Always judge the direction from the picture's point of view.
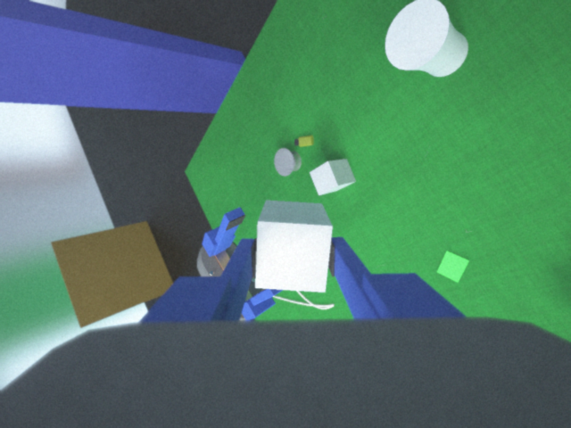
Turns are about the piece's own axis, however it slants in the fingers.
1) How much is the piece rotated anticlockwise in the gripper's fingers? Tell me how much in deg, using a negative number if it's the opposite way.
-4.4

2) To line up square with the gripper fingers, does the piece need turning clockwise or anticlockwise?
Anticlockwise
